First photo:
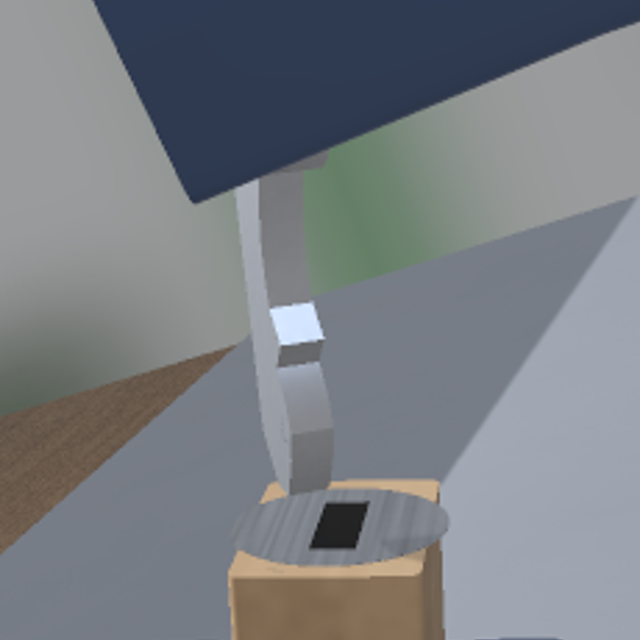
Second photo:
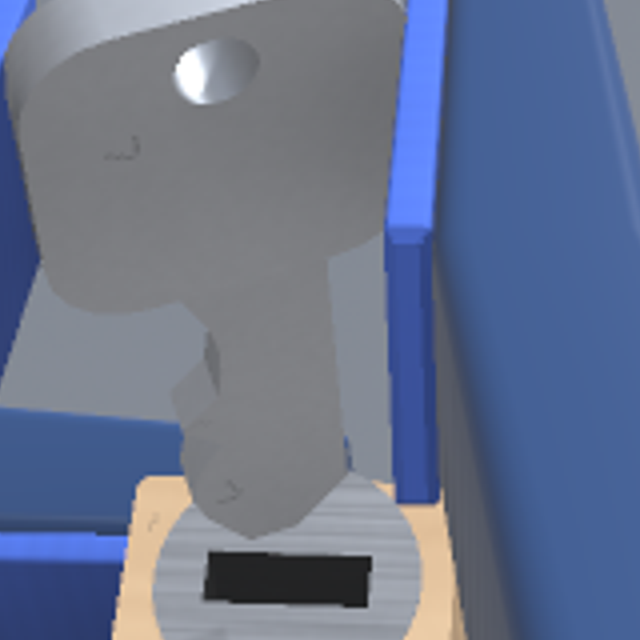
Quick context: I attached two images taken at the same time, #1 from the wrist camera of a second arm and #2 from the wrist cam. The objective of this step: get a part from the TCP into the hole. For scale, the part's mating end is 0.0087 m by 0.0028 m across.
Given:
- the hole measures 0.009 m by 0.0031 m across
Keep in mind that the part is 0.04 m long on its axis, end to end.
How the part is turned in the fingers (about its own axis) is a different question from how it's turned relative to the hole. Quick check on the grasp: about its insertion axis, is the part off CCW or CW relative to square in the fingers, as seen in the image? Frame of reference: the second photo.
CCW
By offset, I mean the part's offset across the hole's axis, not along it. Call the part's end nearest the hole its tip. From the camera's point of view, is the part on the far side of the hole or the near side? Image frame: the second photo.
The far side
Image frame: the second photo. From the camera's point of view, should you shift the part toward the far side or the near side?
The near side
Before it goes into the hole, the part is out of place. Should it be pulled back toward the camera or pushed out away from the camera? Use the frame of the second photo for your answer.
Pulled back
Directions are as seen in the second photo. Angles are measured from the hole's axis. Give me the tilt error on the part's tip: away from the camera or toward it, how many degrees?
Toward the camera, 3°
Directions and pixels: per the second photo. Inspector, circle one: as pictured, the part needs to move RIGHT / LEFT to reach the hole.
Right
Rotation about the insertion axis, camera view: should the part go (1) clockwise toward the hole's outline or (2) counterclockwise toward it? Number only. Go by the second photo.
1
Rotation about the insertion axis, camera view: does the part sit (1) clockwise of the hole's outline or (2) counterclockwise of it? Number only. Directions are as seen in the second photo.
2
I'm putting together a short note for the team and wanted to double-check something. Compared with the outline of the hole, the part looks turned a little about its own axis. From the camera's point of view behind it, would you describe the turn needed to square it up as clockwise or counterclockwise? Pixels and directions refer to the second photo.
Clockwise
